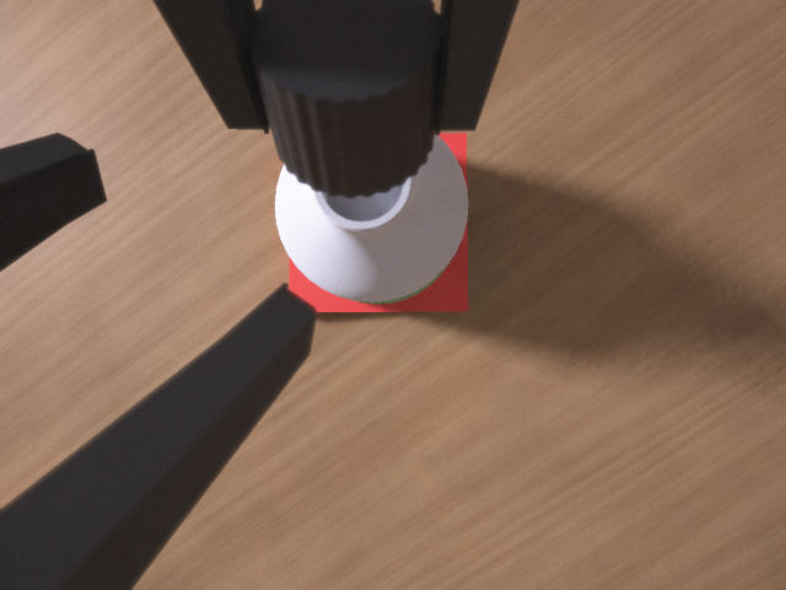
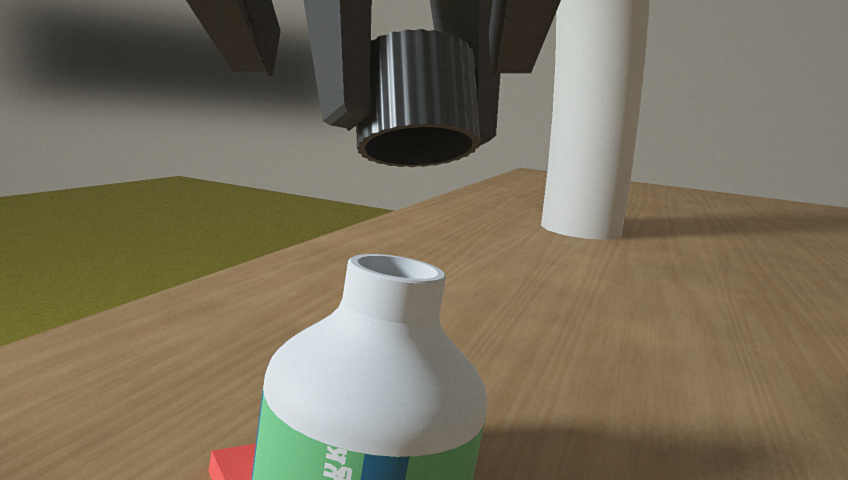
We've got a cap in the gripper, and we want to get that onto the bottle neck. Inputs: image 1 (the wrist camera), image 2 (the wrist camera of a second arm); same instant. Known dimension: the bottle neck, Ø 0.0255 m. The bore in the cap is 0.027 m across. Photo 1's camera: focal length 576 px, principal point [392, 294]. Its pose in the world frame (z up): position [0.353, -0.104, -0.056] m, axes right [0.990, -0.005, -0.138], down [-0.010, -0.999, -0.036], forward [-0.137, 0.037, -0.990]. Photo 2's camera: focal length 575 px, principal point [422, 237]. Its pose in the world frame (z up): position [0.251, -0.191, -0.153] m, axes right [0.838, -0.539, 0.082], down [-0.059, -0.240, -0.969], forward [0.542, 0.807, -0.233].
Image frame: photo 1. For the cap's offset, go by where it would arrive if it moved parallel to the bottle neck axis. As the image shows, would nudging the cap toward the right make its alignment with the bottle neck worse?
Yes

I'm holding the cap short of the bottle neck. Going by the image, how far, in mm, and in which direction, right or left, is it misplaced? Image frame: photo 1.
1.5 mm, right

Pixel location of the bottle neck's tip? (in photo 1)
[361, 179]

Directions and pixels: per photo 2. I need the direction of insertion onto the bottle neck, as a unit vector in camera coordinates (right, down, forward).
[-0.17, 0.97, 0.18]

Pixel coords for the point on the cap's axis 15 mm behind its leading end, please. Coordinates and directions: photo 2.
[415, 92]

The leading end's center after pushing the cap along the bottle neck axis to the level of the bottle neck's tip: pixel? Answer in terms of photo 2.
[399, 264]

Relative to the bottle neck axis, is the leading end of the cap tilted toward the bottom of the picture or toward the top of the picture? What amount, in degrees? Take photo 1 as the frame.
24.9° down

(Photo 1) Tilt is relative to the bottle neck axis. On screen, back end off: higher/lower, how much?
Higher, 24.9°

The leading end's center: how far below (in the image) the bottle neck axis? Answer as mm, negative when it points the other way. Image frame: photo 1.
-1.8

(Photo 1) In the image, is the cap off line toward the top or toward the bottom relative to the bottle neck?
Toward the top

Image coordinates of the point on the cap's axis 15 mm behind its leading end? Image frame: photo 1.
[349, 72]

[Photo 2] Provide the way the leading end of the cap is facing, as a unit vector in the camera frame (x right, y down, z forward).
[0.05, 0.98, -0.20]

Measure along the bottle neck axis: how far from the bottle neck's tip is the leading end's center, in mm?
30.7 mm

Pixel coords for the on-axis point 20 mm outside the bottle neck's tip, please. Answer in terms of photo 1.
[353, 157]

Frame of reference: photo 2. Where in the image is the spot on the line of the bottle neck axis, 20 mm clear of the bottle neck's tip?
[410, 190]

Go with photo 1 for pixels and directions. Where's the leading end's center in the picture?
[354, 133]

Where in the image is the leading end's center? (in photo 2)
[418, 147]

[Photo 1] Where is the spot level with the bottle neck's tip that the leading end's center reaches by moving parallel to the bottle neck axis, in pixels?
[367, 172]

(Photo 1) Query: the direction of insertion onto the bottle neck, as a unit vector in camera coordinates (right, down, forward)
[0.04, 0.04, 1.00]

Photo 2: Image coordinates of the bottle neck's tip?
[397, 266]

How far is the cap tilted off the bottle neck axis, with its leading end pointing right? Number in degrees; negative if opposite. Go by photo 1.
-1.4

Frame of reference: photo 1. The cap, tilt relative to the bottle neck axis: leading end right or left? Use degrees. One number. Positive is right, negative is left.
-1.4

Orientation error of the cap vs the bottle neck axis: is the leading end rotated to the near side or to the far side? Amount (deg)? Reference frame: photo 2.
22.1° to the near side
